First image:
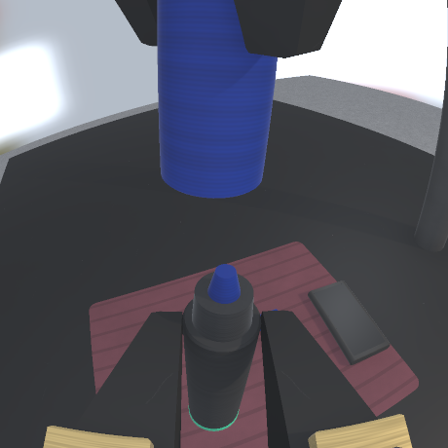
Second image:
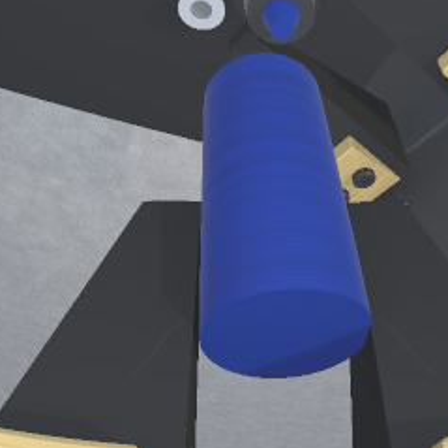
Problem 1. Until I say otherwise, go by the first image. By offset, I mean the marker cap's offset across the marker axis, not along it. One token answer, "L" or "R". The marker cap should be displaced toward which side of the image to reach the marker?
R

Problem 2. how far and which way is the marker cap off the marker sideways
3.5 mm left

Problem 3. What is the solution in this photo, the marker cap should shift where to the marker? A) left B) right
B

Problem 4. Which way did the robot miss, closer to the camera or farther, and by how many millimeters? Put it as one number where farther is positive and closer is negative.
+2.3 mm

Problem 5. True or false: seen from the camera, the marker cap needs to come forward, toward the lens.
True

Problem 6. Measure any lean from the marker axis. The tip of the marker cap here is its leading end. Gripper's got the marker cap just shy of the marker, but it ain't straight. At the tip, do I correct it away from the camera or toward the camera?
Toward
